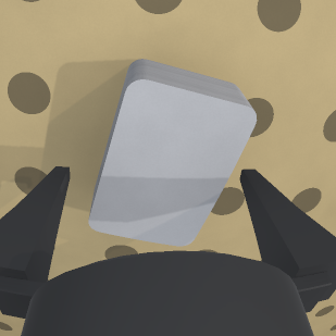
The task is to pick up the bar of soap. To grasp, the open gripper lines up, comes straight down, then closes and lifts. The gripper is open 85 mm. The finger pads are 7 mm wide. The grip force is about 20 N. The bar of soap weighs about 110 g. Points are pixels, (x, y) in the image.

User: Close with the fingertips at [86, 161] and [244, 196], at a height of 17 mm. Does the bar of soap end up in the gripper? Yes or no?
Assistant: Yes
